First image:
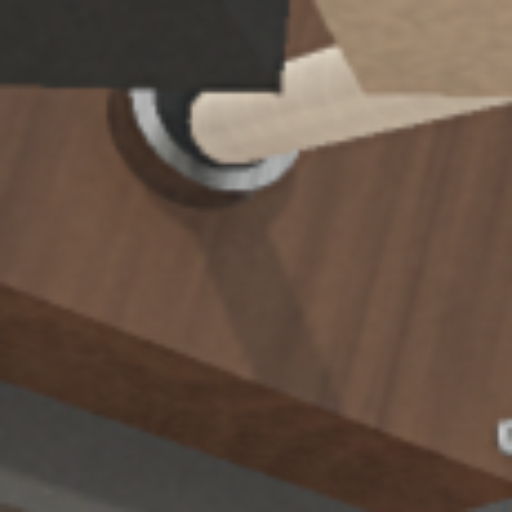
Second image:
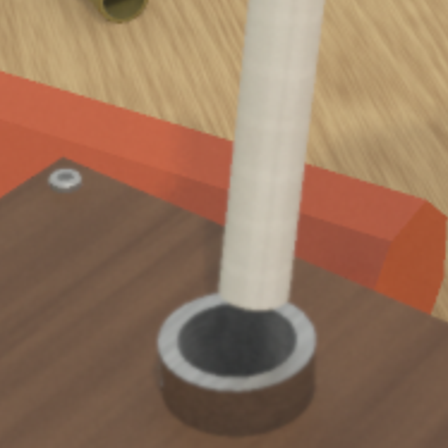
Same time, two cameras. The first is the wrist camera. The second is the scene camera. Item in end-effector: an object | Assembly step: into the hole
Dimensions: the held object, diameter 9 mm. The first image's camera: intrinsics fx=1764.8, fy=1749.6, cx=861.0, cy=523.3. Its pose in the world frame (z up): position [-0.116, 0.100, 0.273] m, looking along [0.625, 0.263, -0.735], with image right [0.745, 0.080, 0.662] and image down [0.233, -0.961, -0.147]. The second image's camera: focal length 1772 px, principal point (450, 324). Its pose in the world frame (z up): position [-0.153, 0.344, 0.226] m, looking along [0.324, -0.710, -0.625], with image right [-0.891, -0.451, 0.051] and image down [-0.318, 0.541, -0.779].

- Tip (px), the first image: (230, 124)
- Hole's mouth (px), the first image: (220, 106)
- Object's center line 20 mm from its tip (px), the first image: (297, 106)
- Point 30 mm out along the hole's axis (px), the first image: (334, 14)
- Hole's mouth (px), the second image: (237, 339)
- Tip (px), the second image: (253, 293)
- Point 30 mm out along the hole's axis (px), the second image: (230, 144)
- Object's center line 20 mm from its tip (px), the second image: (269, 150)
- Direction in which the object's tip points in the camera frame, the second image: [-0.15, 0.88, 0.45]
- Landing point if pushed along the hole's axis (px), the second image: (254, 322)
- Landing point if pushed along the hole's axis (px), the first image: (213, 137)
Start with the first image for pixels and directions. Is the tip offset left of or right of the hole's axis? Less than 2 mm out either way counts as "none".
none
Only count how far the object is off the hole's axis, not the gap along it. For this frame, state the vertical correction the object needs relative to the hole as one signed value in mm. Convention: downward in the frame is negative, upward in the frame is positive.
+4.0 mm
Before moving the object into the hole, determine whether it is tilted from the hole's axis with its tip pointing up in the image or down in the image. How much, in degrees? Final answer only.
13° up
